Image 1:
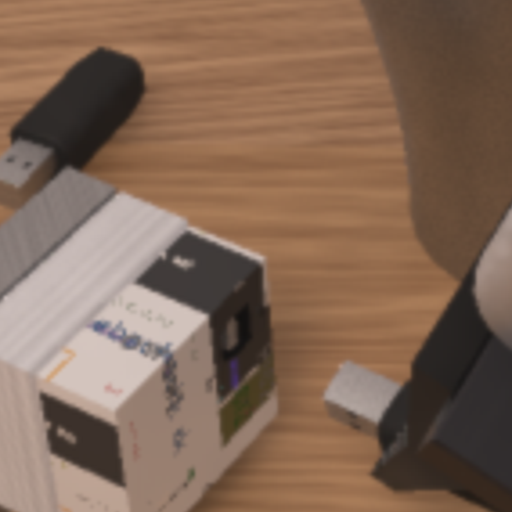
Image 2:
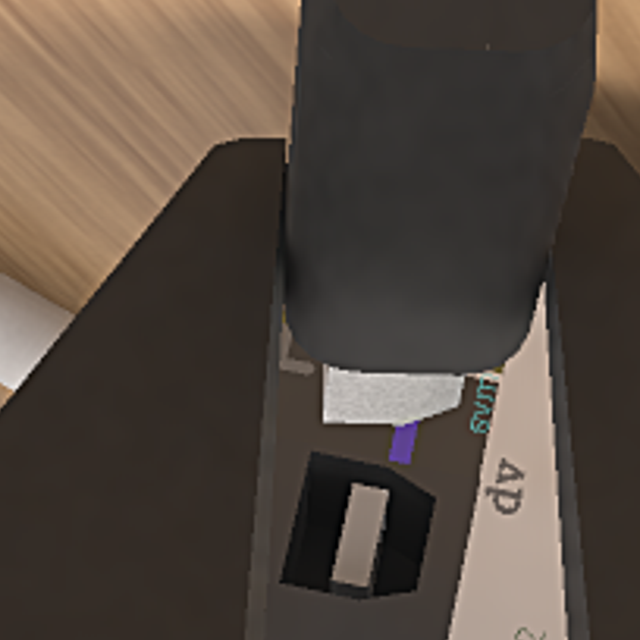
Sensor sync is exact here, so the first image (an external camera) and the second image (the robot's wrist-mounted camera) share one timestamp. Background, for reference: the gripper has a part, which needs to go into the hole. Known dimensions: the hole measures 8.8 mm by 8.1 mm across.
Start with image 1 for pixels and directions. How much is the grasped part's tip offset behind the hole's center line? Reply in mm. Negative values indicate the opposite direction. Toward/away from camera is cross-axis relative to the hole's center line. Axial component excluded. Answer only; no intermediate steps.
1.5
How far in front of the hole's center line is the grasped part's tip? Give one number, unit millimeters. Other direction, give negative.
-1.5
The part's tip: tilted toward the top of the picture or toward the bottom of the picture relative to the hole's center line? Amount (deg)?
up, 1°
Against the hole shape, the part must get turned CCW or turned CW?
CW
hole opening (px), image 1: (236, 334)
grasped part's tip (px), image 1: (337, 390)
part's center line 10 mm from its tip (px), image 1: (388, 413)
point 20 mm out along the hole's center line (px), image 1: (338, 379)
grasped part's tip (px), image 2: (390, 358)
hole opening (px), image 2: (360, 530)
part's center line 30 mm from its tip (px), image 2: (437, 76)
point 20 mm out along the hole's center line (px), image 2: (376, 392)
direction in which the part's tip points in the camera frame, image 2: [-0.04, 0.47, 0.88]
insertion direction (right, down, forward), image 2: [-0.02, 0.47, 0.88]
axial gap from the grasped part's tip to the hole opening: 19.9 mm
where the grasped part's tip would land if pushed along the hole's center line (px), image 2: (373, 498)
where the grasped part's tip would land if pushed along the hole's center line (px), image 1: (235, 345)
